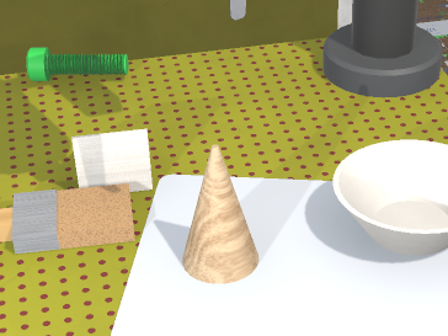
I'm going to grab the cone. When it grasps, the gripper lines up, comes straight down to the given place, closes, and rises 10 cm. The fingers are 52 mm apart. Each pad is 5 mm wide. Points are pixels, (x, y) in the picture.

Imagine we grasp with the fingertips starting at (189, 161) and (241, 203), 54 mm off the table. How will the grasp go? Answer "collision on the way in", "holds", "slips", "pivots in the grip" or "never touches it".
holds
